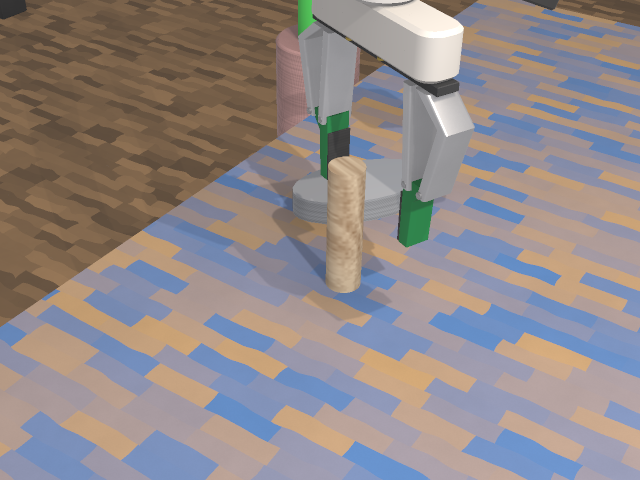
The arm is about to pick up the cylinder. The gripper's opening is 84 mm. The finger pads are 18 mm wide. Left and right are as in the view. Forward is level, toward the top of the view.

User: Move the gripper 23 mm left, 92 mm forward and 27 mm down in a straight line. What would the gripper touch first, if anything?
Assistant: Nothing
